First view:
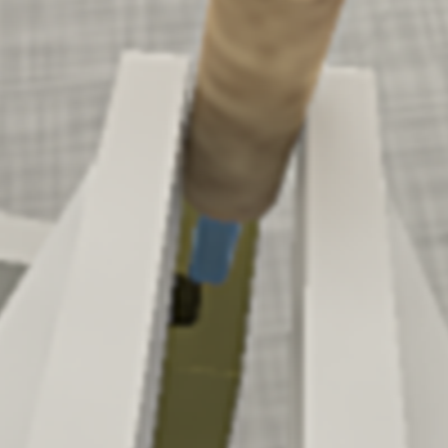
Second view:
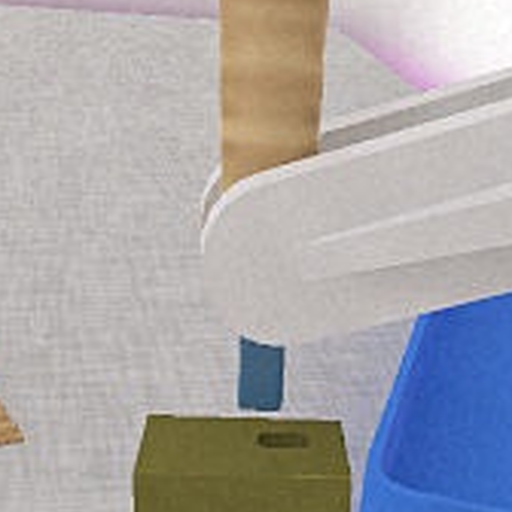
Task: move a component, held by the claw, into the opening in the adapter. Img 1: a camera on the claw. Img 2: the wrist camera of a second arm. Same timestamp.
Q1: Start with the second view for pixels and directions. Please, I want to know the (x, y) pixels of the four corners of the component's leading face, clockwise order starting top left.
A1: [238, 400], [281, 402], [282, 411], [237, 410]
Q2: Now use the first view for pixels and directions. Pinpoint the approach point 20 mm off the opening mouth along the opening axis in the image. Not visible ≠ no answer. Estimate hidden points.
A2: [196, 152]
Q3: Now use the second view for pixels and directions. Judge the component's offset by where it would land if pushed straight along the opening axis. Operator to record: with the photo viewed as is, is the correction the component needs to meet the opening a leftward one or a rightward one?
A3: Rightward
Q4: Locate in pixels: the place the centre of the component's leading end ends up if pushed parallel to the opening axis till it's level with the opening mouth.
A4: [259, 431]
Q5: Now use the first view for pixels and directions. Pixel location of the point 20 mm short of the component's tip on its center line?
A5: [247, 112]
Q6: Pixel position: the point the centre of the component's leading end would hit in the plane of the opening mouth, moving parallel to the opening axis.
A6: [206, 279]
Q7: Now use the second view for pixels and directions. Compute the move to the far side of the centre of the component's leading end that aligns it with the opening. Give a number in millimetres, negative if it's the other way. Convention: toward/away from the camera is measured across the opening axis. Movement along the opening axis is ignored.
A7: -2.0
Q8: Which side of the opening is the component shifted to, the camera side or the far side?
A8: The far side, 2.0 mm.
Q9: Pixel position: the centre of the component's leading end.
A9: [260, 406]
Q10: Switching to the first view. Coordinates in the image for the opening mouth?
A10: [178, 299]
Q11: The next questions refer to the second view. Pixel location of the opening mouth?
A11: [283, 440]
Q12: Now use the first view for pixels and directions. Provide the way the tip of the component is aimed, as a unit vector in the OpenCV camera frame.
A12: [-0.19, 0.69, 0.70]
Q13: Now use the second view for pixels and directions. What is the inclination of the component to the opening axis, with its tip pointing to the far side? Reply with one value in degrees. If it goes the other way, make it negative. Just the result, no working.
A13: -3
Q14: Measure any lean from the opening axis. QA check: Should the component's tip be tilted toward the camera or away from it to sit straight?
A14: The tip should be tilted 3° away from the camera.
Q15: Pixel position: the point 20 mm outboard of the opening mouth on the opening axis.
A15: [292, 234]
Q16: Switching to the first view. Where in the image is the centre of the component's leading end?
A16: [209, 261]
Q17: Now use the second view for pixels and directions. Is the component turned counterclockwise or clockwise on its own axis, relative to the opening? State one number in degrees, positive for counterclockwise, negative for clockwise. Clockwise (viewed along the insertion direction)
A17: -1
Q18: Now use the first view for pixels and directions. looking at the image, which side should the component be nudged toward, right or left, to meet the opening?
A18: left
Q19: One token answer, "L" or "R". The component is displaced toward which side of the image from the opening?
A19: R
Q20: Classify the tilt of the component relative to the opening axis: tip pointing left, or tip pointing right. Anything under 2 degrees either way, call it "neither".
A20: left
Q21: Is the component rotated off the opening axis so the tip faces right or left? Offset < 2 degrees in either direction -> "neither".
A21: left
